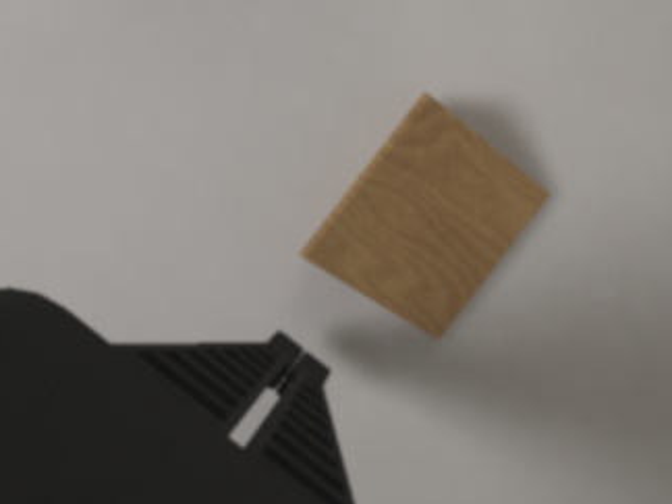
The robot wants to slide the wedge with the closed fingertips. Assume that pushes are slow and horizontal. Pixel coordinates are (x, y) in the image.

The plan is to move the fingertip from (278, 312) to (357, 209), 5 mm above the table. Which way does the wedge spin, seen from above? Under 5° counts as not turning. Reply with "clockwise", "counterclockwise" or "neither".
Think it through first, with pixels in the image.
In the image, it goes mostly up.
The center of mass is at (415, 208).
The push's line passes left of the center of mass.
Pushing up, left of the center of mass, turns it clockwise.
Answer: clockwise
